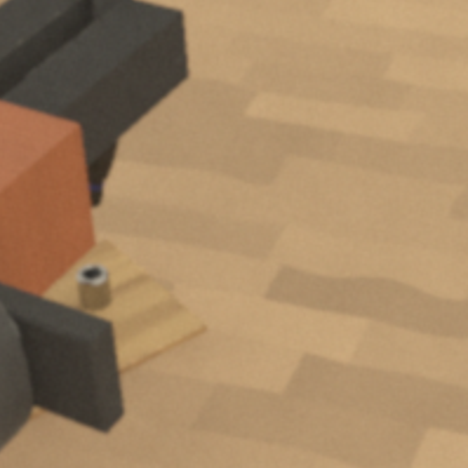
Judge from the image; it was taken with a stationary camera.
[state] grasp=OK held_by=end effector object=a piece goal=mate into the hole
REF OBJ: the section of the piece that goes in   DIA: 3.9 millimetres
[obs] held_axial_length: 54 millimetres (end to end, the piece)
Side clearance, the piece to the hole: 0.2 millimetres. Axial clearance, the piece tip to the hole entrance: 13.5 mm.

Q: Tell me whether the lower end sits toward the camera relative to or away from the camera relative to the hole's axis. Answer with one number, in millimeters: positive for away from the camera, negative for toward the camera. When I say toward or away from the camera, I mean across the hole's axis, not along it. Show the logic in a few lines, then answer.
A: Lower end at (93, 204), hole at (92, 272)
Gap along the axis ≈ 13.5 mm
Pushed straight in, it lands at (99, 254)
Its miss has a component of 17.3 px away from the camera
Scale that way ≈ 2.76 px/mm
Offset = 17.3 / 2.76 = 6.3 mm
Answer: 6.3

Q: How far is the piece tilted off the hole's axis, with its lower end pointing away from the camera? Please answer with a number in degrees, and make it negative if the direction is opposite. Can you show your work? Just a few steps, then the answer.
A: If it were straight, the piece would be seen about 55° from end-on
It's seen about 65° from end-on
Its back end leans 65 - 55 = 10° away from the camera, so its lower end points toward the camera
Answer: -10

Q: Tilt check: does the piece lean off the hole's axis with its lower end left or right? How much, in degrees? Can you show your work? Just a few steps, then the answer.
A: Lower end at (93, 204)
30 mm back along its center line: (105, 74)
If it were straight, that would be at (76, 86)
The difference has a component of 30.1 px right
At about 4.87 px/mm, that's 30.1 / 4.87 = 6.2 mm
Its back end leans asin(6.2 / 30) = 12° that way, so its lower end points left
Answer: 12° left
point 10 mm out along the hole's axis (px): (86, 236)
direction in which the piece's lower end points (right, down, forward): [-0.13, 0.90, 0.42]
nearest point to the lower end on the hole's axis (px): (85, 223)
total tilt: 15°
